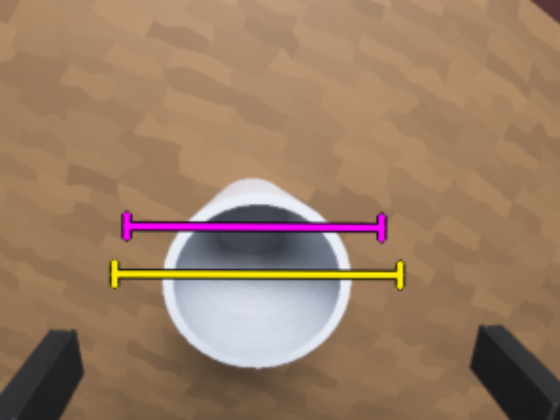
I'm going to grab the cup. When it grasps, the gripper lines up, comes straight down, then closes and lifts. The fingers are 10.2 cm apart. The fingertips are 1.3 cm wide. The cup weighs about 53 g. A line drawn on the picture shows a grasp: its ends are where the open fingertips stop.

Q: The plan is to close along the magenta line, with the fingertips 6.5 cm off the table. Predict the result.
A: It's held firmly, and lifts cleanly.
